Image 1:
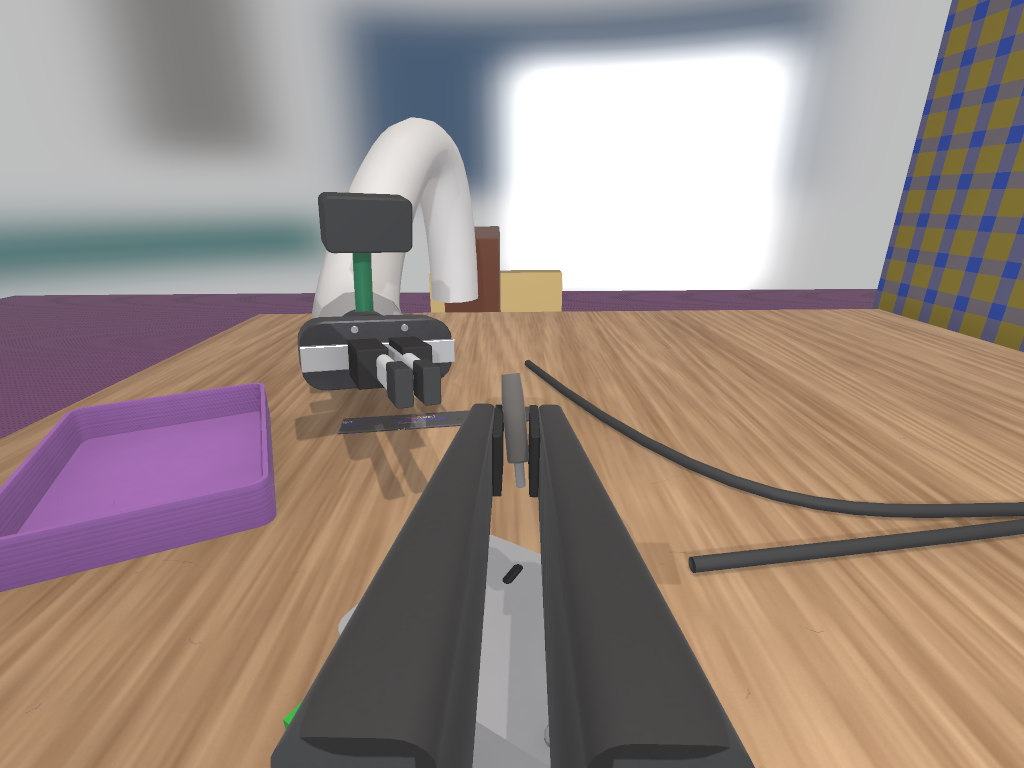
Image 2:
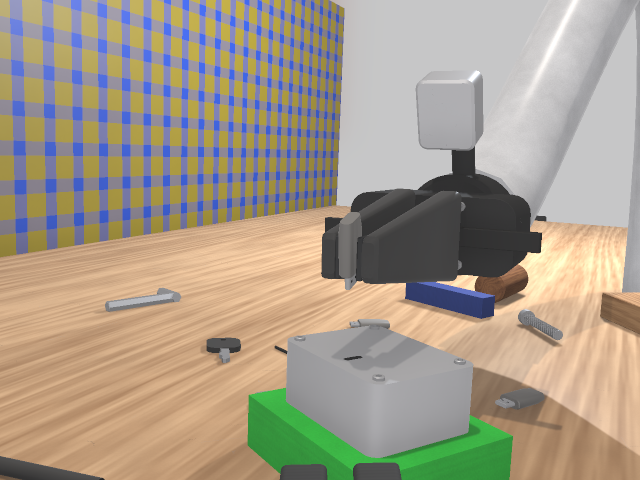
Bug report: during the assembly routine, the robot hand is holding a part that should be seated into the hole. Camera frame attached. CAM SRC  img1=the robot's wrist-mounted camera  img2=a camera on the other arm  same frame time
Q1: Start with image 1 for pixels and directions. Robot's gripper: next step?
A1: Tilt the part's top 5° right and 20° toward the camera, pivoting on its tip. Twist it 30° clockwise, as seen from its top. Move the part 2 mm left. Then slide it straight in.
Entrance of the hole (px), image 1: [512, 573]
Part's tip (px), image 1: [520, 484]
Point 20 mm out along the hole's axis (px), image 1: [512, 516]
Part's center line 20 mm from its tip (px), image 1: [514, 411]
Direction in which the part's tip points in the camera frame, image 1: [0.09, 1.00, 0.02]
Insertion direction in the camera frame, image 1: [0.00, 0.93, 0.36]
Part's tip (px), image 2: [350, 285]
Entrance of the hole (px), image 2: [353, 358]
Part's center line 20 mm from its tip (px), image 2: [350, 241]
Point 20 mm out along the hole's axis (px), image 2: [355, 310]
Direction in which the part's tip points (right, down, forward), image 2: [0.03, 0.88, 0.47]
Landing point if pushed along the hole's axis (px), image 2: [347, 357]
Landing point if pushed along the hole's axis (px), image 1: [520, 573]
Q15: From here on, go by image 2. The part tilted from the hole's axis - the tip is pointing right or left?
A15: Right
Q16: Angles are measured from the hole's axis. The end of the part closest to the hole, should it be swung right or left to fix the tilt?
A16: It should be swung left.
